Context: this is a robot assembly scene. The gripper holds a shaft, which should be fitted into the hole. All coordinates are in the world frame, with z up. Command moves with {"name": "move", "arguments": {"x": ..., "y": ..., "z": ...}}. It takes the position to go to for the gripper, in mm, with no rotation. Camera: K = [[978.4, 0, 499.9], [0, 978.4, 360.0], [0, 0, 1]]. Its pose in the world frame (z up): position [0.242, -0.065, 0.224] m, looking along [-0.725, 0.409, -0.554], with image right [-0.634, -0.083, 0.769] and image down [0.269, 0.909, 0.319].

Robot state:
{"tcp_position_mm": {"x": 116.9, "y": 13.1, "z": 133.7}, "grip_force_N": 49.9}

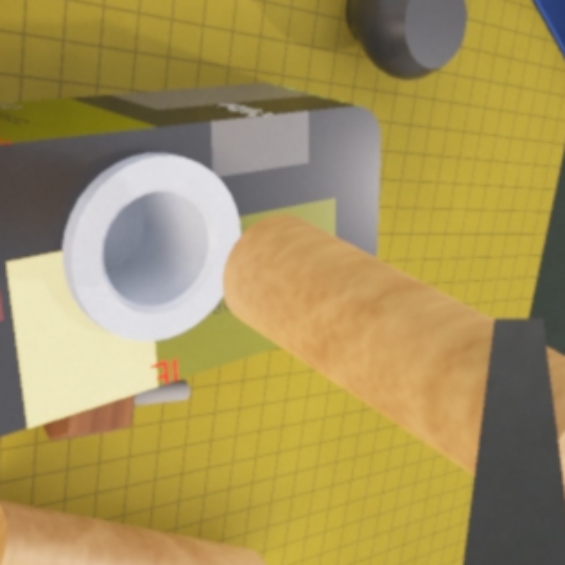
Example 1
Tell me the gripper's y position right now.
13.1 mm

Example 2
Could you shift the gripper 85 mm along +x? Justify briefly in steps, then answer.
Now at {"x": 116.9, "y": 13.1, "z": 133.7}
Move by {"x": 85.0, "y": 0.0, "z": 0.0}
x: 116.9 + 85.0 = 201.9
y: 13.1 + 0.0 = 13.1
z: 133.7 + 0.0 = 133.7
=> {"name": "move", "arguments": {"x": 201.9, "y": 13.1, "z": 133.7}}

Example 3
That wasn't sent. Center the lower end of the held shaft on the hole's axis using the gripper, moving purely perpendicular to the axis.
{"name": "move", "arguments": {"x": 130.0, "y": 11.9, "z": 133.7}}
